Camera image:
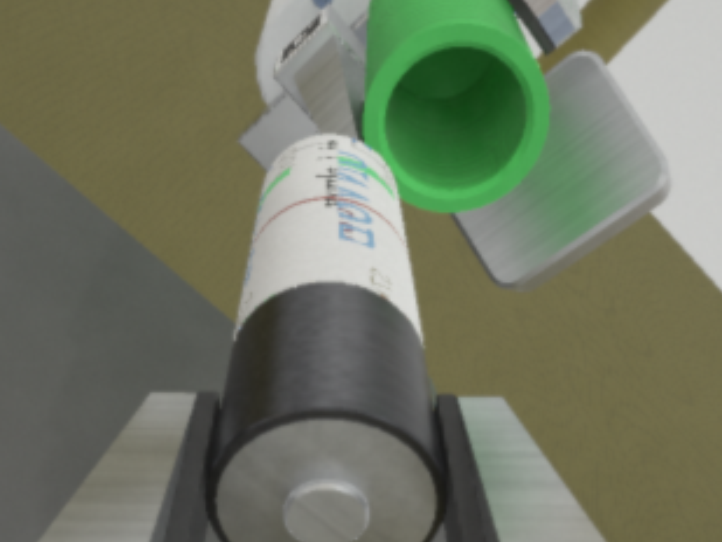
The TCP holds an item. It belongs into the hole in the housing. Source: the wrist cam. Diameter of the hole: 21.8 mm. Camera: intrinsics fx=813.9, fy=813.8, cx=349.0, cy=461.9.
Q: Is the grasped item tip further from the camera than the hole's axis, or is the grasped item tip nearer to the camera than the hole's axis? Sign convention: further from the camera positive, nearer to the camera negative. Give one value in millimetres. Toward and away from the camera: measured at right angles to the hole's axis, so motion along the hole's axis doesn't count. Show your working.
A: Tip at (329, 204), hole at (455, 125)
Gap along the axis ≈ 8.4 mm
Pushed straight in, it lands at (332, 181)
Its miss has a component of 49.6 px further from the camera
Scale that way ≈ 6.32 px/mm
Offset = 49.6 / 6.32 = 7.8 mm
Answer: 7.8

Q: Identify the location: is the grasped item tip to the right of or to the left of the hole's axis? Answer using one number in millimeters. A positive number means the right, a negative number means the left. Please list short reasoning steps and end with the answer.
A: Tip at (329, 204), hole at (455, 125)
Gap along the axis ≈ 8.4 mm
Pushed straight in, it lands at (332, 181)
Its miss has a component of 124.8 px to the left
Scale that way ≈ 6.37 px/mm
Offset = 124.8 / 6.37 = 19.6 mm
Answer: -19.6

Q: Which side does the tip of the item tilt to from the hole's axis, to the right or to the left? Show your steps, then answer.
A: Tip at (329, 204)
50 mm back along its center line: (327, 382)
If it were straight, that would be at (308, 406)
The difference has a component of 21.7 px to the right
At about 9.32 px/mm, that's 21.7 / 9.32 = 2.3 mm
Its tail end leans asin(2.3 / 50) = 3° that way, so its tip points to the left
Answer: Left

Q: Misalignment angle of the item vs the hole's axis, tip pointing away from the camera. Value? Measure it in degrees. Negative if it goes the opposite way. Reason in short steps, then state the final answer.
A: Tip at (329, 204)
50 mm back along its center line: (327, 382)
If it were straight, that would be at (308, 406)
The difference has a component of 23.1 px nearer to the camera
At about 7.49 px/mm, that's 23.1 / 7.49 = 3.1 mm
Its tail end leans asin(3.1 / 50) = 4° that way, so its tip points further from the camera
Answer: 4

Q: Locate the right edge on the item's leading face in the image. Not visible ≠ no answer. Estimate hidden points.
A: (398, 199)

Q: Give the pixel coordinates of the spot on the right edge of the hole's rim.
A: (527, 121)

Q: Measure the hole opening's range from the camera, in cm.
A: 13.6 cm

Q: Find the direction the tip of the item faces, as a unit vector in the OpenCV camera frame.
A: [-0.01, -0.62, 0.78]
